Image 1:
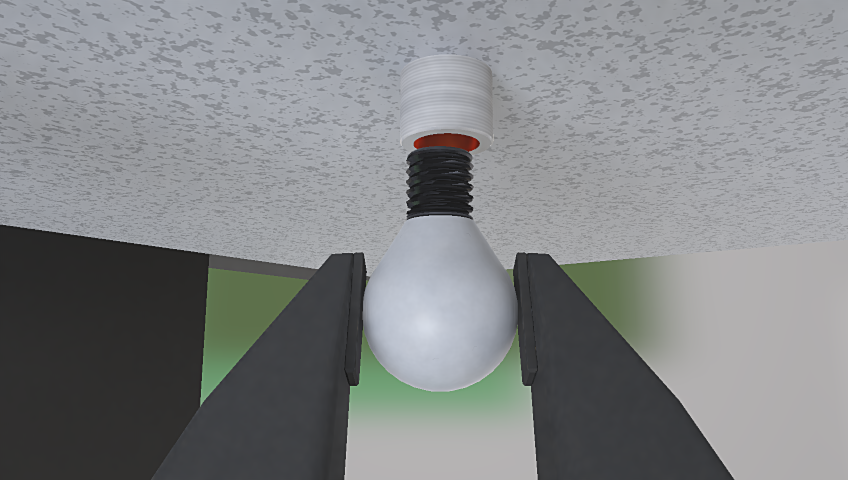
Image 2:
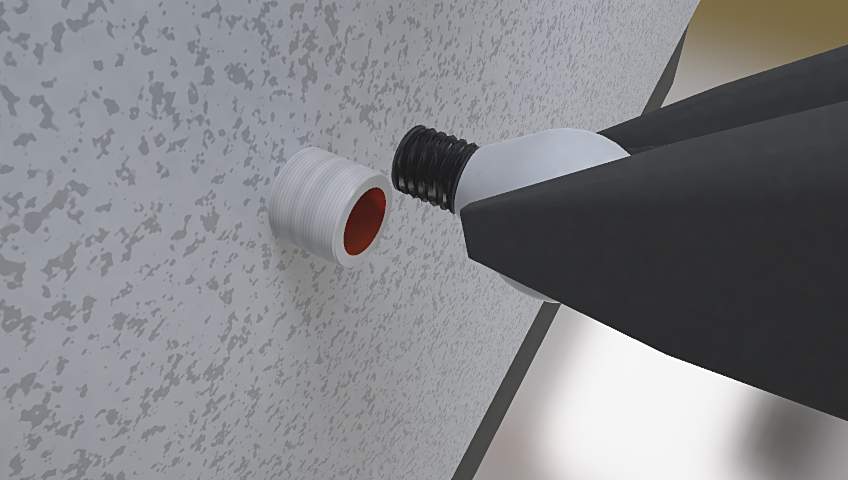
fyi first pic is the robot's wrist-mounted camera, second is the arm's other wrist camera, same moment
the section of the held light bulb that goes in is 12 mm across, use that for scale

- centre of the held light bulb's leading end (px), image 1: (439, 155)
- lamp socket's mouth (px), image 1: (446, 144)
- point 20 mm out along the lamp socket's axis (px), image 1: (446, 241)
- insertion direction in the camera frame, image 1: [0.00, -0.99, 0.17]
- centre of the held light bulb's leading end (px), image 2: (409, 157)
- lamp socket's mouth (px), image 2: (365, 221)
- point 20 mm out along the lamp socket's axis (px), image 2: (460, 263)
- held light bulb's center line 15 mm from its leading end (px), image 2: (489, 188)
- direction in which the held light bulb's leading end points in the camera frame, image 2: [-0.86, -0.37, 0.35]
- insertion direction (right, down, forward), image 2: [-0.86, -0.37, 0.35]
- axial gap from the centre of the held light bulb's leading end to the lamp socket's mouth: 7.3 mm
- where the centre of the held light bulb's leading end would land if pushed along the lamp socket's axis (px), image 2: (372, 144)
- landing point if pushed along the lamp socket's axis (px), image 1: (439, 116)
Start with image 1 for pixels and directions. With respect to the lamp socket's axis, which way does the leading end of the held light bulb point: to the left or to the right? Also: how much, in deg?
0°
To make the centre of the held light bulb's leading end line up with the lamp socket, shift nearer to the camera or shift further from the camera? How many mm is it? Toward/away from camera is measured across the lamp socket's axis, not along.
further, 15.6 mm
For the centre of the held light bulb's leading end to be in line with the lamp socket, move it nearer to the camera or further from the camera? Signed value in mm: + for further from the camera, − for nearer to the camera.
15.6
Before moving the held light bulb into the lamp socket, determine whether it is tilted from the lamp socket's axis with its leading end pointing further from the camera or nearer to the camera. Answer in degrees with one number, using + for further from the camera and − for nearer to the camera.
0
